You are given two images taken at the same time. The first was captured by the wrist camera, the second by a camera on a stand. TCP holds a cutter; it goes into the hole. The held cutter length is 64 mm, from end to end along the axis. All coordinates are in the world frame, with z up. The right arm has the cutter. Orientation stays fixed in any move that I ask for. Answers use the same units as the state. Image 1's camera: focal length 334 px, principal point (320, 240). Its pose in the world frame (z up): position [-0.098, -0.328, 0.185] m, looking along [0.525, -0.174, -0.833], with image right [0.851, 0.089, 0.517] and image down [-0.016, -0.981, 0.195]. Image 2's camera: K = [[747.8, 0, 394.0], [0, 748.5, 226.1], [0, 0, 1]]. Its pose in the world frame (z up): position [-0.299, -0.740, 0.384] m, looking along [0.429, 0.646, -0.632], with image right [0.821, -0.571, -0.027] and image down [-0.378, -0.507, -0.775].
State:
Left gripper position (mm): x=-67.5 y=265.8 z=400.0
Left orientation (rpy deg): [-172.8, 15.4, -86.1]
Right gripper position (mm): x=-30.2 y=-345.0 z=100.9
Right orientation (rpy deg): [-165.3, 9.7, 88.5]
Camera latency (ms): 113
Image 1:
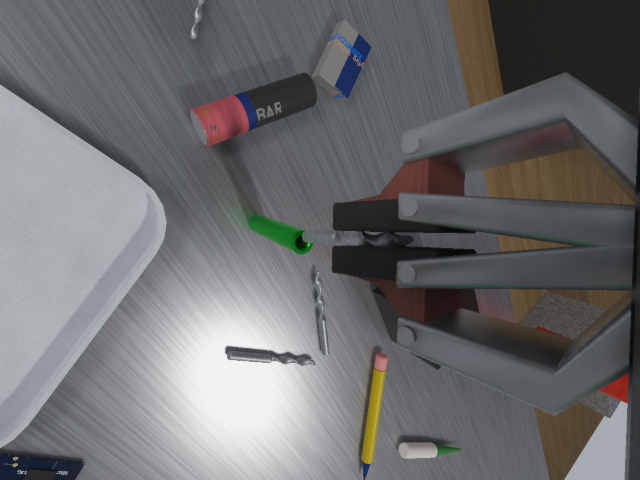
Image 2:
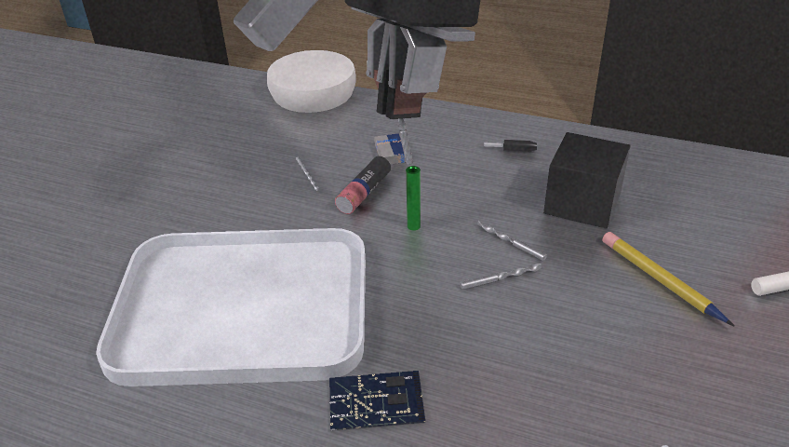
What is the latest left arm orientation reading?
[-172.8, 15.4, -86.1]
